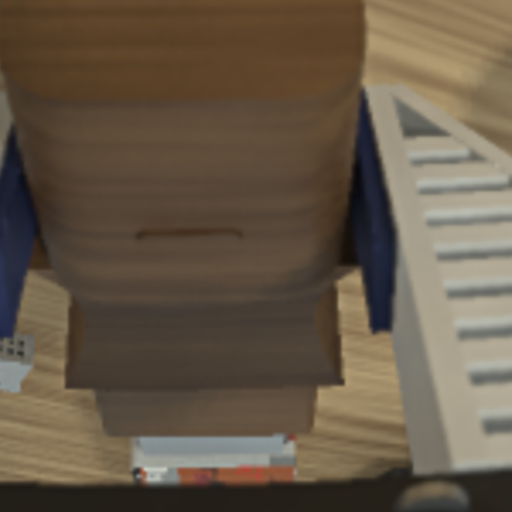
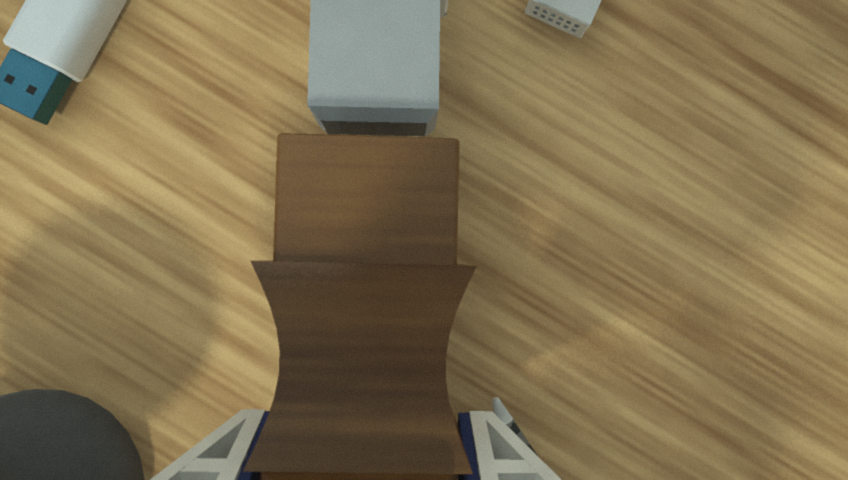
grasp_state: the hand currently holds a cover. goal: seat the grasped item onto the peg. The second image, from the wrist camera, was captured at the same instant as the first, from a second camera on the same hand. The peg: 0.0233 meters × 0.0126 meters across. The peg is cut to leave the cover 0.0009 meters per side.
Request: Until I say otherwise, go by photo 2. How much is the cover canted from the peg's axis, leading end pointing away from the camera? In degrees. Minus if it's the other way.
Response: -2
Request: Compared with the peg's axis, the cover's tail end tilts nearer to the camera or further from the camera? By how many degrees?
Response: 2° further
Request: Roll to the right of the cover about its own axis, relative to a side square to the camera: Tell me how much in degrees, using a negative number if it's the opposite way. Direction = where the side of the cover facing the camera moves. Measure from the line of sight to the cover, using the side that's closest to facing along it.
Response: -5
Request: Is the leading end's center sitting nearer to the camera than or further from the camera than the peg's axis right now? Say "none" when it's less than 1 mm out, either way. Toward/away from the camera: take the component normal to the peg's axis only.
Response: nearer
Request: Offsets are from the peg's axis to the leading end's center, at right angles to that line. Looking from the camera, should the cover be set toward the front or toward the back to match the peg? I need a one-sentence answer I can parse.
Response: It should be set toward the back.
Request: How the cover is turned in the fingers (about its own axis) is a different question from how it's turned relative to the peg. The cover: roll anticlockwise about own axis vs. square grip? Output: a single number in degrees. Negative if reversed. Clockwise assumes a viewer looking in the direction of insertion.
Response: 0
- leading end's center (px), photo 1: [207, 378]
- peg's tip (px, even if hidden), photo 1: [207, 367]
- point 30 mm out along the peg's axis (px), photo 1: [199, 281]
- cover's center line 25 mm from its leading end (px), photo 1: [202, 302]
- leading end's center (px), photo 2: [372, 148]
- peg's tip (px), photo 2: [375, 128]
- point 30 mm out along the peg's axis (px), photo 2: [372, 287]
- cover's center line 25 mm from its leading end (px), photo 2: [369, 286]
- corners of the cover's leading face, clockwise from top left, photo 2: [275, 132], [460, 137], [450, 161], [301, 157]
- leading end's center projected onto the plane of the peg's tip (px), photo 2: [373, 122]
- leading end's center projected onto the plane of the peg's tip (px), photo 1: [208, 389]
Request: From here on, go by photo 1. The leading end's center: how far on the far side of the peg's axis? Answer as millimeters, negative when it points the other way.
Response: -3.8
